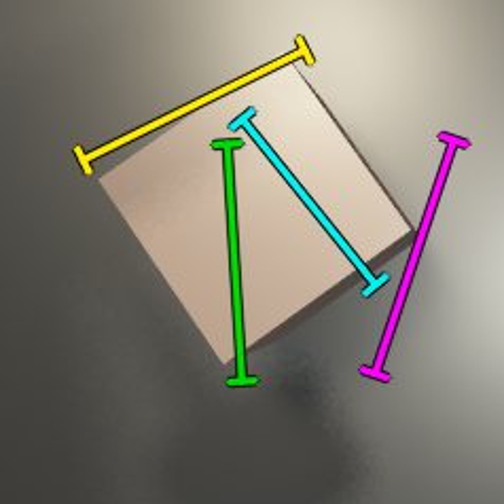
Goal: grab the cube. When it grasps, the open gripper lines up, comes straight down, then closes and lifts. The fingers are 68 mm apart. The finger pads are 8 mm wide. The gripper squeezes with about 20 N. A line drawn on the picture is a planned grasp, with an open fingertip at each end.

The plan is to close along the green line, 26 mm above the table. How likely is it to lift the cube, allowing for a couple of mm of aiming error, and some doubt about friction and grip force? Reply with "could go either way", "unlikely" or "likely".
unlikely
